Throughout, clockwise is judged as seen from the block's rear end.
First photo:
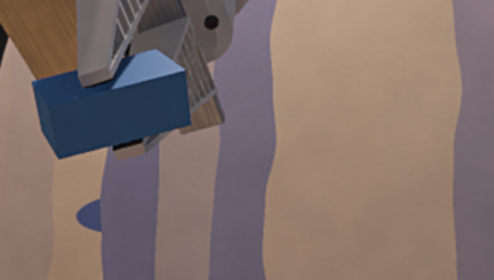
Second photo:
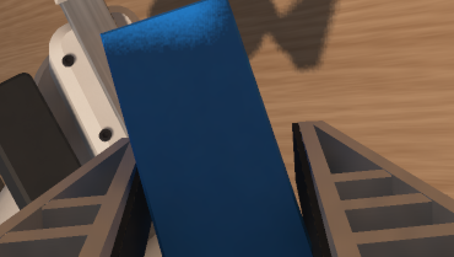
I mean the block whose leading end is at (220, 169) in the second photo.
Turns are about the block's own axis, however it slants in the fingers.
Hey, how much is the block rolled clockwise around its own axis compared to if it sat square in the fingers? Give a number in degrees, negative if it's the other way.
-15
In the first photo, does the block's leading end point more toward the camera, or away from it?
toward
